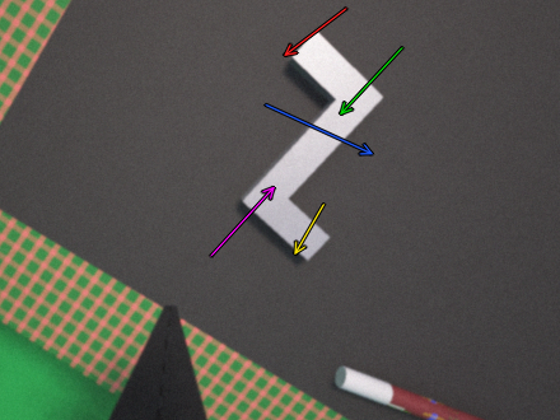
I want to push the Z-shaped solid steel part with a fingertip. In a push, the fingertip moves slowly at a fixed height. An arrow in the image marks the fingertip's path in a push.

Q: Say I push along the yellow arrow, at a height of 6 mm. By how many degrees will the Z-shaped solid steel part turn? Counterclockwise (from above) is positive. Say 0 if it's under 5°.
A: -12
